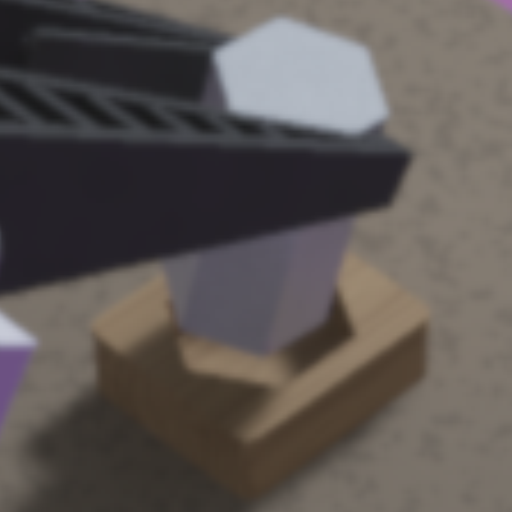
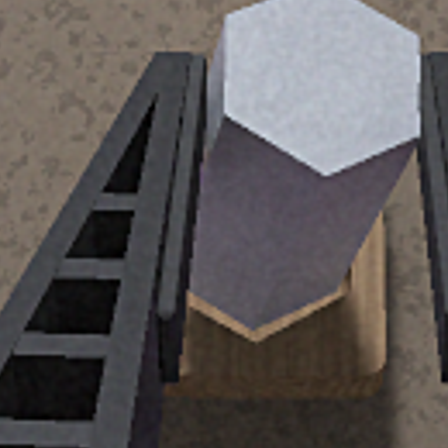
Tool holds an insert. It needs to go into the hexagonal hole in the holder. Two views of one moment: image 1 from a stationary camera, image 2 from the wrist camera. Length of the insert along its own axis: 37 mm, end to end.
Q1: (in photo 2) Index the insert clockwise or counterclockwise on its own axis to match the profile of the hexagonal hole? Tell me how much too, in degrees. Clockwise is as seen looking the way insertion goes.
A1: 0°

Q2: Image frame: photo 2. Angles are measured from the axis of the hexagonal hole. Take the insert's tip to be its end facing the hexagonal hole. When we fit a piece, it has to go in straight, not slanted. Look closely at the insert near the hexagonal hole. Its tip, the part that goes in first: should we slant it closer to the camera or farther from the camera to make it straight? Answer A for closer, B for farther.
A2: B

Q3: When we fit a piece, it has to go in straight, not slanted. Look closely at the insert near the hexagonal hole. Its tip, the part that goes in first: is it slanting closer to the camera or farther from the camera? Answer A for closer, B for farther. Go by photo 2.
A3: A

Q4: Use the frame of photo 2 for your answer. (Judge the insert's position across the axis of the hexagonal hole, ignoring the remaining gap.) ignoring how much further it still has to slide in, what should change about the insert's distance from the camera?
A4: make it farther

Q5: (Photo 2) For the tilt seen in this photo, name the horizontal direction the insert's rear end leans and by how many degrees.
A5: Right, 13°

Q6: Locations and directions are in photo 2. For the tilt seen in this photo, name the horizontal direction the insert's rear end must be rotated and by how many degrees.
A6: Left, 13°

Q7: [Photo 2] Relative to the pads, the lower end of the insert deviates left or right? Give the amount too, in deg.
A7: 12° left
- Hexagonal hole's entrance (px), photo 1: (260, 318)
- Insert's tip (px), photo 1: (242, 291)
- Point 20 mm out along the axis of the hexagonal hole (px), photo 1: (256, 198)
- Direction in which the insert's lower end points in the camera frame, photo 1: [-0.22, 0.65, 0.73]
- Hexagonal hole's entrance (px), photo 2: (257, 240)
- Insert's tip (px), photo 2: (253, 242)
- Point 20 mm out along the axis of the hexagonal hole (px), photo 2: (251, 174)
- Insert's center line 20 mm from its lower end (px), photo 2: (288, 159)
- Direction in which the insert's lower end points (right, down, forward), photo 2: [-0.21, 0.62, 0.75]
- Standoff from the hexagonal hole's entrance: 6 mm
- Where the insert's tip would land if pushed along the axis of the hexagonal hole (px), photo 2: (255, 261)
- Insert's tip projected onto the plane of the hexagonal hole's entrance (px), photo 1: (244, 328)

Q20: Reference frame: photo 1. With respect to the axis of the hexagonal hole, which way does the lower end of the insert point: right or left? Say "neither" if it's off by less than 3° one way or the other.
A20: Left

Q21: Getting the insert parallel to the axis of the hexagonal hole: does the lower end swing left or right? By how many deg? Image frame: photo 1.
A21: 12° right
